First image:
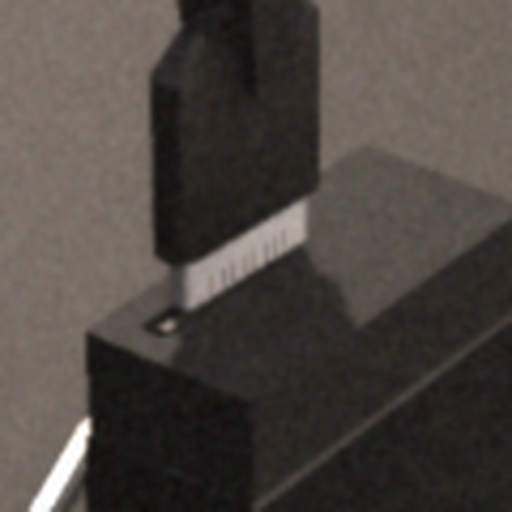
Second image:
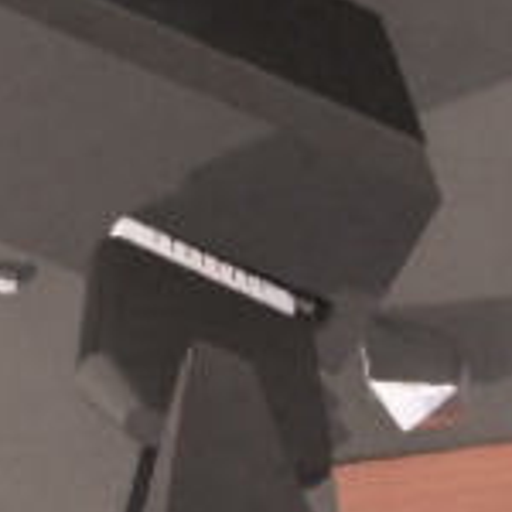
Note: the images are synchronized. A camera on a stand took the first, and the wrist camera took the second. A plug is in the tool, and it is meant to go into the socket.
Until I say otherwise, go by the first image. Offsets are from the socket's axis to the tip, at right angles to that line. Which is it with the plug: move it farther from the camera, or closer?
Move it closer to the camera, 5.2 mm.
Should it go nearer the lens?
Yes
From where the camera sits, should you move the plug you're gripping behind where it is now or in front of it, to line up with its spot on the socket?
In front
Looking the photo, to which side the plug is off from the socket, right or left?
Right
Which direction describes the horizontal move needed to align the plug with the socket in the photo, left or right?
Left
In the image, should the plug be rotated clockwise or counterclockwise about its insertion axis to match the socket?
counterclockwise
